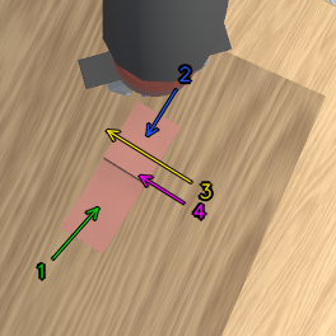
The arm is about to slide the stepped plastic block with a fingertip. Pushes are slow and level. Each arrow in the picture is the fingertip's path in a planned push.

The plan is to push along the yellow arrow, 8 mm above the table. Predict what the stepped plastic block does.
It slides, and turns counterclockwise by about 50° (seen from above).
